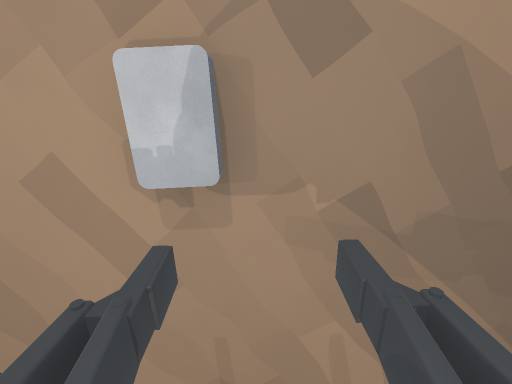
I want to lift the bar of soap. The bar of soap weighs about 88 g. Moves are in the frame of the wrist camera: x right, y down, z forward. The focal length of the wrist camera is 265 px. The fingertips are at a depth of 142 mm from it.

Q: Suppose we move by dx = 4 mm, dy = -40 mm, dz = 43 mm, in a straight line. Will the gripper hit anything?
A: Yes

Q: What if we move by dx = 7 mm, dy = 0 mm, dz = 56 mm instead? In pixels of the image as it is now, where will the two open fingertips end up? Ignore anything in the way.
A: (208, 243) and (323, 240)

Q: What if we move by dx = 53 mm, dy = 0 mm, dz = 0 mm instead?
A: (275, 264) and (435, 258)

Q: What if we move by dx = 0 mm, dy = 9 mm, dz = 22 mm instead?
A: (186, 268) and (325, 263)

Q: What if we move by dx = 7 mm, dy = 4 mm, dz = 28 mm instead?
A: (199, 258) and (333, 254)

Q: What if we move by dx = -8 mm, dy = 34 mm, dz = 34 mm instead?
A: (179, 301) and (309, 297)

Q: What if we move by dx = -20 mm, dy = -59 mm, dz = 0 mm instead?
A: (138, 153) and (299, 148)
